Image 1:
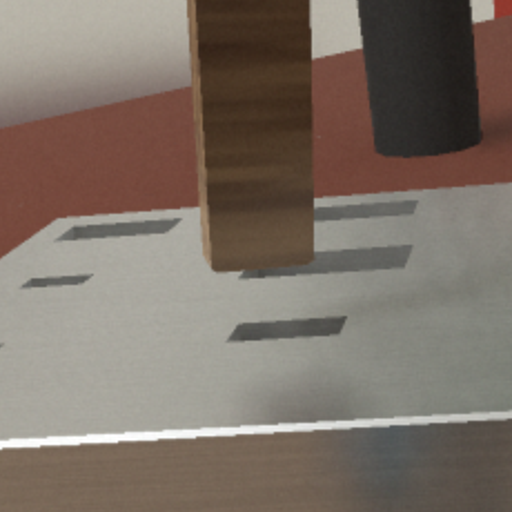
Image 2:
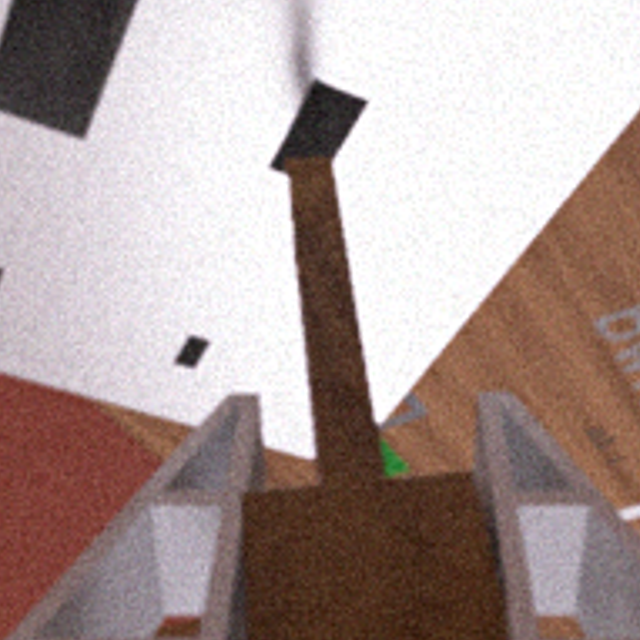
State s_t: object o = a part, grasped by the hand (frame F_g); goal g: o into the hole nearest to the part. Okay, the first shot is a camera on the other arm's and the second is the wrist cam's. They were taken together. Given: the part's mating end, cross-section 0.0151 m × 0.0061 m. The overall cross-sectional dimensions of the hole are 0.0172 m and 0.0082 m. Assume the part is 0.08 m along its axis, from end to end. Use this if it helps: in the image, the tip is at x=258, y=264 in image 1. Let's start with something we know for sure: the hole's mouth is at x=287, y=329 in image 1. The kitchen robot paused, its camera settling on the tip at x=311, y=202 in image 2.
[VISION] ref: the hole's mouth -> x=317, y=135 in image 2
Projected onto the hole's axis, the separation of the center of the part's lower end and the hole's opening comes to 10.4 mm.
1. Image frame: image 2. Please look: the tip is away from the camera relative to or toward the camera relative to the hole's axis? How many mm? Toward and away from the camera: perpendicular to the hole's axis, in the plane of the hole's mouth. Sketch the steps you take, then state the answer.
Image 2: tip at x=311, y=202, hole at x=317, y=135
Image 1: tip at x=258, y=264, hole at x=287, y=329
Let g be the gap along the axis, d the offset away from image 2's camera, and s the offset to the right in image 2
s ≈ -0.4 mm
In image 2 it looks 8.6 mm out along the axis: 0.64 g + 0.77 d = 8.6
In image 1 it looks 9.9 mm out along the axis: 0.95 g - 0.04 d - 0.31 s = 9.9
Solving: g = 10.4 mm, d = 2.5 mm
Final answer: Away, 2.5 mm
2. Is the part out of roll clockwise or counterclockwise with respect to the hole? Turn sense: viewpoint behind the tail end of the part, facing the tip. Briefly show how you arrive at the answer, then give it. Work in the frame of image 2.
Across its tip, its midline runs from x=295, y=203 to x=327, y=201
Matched to the hole, that would run from x=296, y=198 to x=326, y=207
So it's rolled about 26° counterclockwise
Final answer: Counterclockwise
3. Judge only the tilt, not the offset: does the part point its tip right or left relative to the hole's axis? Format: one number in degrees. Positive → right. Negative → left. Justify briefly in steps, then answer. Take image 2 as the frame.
Tip at x=311, y=202
50 mm back along its center line: x=351, y=499
If it were straight, that would be at x=296, y=533
The difference has a component of 52.6 px right
At about 9.83 px/mm, that's 52.6 / 9.83 = 5.4 mm
Its tail end leans asin(5.4 / 50) = 6° that way, so its tip points left
Final answer: -6
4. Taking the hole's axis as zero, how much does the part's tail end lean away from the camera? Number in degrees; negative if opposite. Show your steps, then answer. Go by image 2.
Tip at x=311, y=202
50 mm back along its center line: x=351, y=499
If it were straight, that would be at x=296, y=533
The difference has a component of 31.0 px toward the camera
At about 5.3 px/mm, that's 31.0 / 5.3 = 5.8 mm
Its tail end leans asin(5.8 / 50) = 7° that way, so its tip points away from the camera
Final answer: -7
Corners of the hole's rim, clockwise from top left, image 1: x=238, y=323, x=347, y=316, x=339, y=334, x=225, y=342
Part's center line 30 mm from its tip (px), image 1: x=250, y=50
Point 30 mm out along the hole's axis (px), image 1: x=252, y=125
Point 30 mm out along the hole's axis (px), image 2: x=310, y=301
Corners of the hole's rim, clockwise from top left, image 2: x=315, y=76, x=373, y=99, x=319, y=189, x=264, y=169
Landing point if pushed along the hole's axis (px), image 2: x=313, y=149
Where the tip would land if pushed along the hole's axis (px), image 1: x=270, y=331
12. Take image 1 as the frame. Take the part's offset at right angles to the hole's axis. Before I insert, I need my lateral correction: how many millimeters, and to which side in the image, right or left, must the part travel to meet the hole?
2.5 mm, right
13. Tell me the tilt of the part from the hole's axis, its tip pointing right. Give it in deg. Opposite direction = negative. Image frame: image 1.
-7
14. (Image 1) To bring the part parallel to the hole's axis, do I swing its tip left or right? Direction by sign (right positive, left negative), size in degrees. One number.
7
